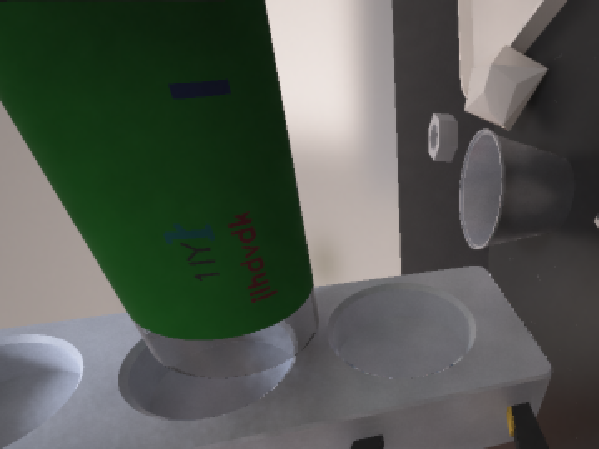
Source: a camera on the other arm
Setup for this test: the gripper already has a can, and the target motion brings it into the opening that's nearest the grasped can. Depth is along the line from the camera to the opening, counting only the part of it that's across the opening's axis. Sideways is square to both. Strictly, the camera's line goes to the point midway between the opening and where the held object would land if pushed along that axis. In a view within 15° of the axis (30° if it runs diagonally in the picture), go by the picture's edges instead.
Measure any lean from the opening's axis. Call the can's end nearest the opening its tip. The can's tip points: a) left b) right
a
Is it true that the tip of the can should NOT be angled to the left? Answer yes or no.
yes
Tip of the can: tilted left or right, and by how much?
Left by 3°
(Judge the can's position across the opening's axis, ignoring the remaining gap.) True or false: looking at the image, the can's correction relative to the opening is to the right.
False
